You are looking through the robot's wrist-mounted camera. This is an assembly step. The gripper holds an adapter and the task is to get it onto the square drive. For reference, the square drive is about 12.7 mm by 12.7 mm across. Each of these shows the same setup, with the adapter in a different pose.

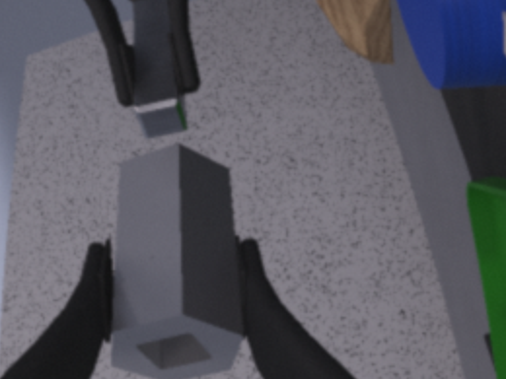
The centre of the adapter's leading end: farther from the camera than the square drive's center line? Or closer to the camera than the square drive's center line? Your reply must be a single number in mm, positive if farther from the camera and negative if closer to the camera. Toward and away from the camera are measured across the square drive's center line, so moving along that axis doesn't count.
2.5
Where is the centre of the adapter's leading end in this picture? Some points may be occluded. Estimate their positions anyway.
(172, 185)
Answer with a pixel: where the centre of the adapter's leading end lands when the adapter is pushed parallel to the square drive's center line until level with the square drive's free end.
(168, 128)

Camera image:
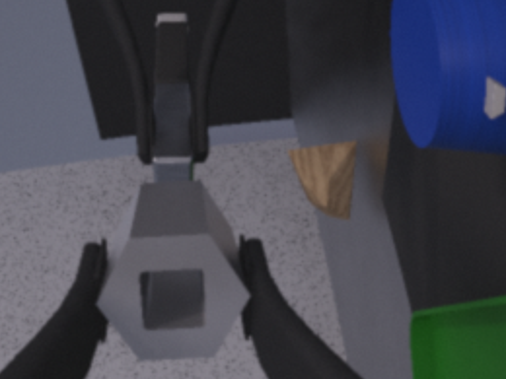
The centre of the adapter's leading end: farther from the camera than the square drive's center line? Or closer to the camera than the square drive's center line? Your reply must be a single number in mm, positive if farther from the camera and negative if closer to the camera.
-4.3
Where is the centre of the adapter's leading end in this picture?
(173, 230)
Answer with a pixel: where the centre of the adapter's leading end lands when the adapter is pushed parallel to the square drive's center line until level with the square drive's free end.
(173, 165)

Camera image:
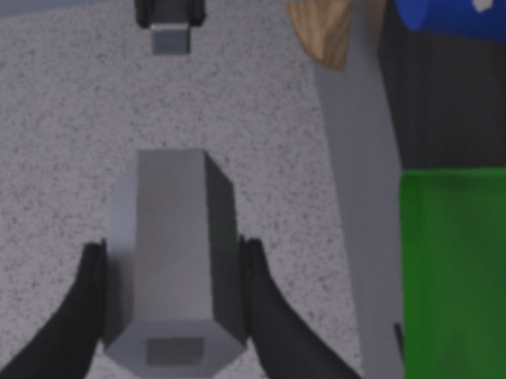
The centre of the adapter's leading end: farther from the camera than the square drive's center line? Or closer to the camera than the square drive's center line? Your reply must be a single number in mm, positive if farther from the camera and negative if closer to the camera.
0.0
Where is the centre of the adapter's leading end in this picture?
(172, 185)
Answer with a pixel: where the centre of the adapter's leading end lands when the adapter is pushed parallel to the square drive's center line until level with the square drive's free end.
(170, 42)

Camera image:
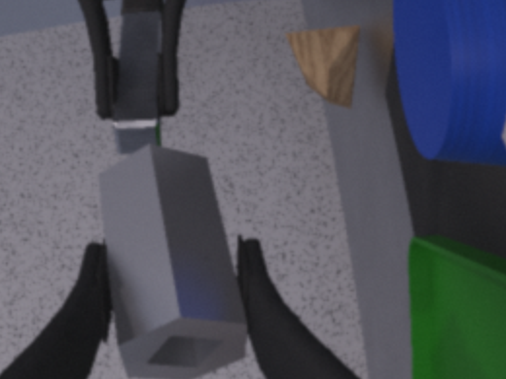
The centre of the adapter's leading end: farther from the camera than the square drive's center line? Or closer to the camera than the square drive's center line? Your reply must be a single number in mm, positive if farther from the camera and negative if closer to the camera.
-1.2
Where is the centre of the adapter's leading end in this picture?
(155, 185)
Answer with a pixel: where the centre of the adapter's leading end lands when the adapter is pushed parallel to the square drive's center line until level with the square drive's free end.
(155, 138)

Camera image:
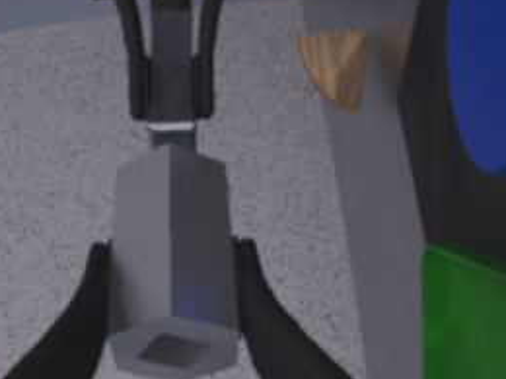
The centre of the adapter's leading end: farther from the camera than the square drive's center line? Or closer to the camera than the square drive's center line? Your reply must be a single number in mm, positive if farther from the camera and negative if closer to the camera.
2.8
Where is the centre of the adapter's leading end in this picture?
(172, 185)
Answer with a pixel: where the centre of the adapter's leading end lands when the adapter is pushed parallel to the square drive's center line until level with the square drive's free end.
(172, 150)

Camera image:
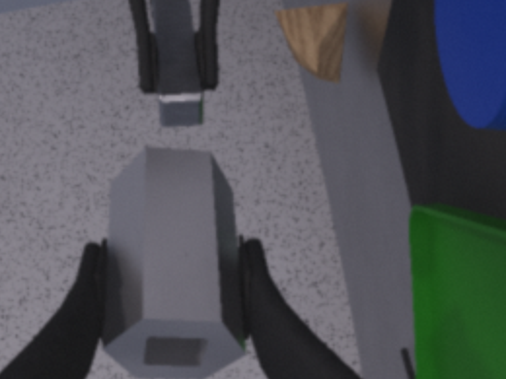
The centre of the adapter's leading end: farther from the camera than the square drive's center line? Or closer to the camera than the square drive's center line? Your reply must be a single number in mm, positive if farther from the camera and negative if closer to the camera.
-1.4
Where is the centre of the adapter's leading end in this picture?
(172, 185)
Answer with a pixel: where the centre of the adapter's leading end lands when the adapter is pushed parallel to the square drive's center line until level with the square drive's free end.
(166, 111)

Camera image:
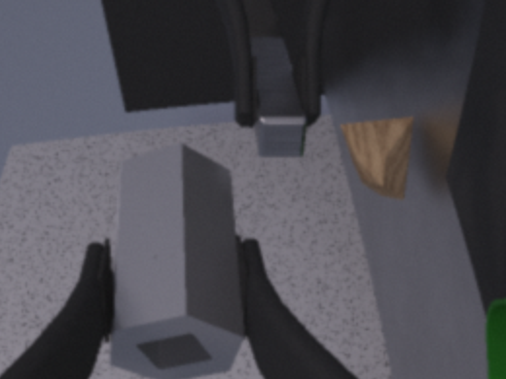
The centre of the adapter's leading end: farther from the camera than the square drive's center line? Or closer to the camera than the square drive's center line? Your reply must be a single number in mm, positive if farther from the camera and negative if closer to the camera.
3.0
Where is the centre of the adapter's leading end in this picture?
(172, 185)
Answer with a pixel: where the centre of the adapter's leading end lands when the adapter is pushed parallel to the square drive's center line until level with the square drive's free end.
(173, 158)
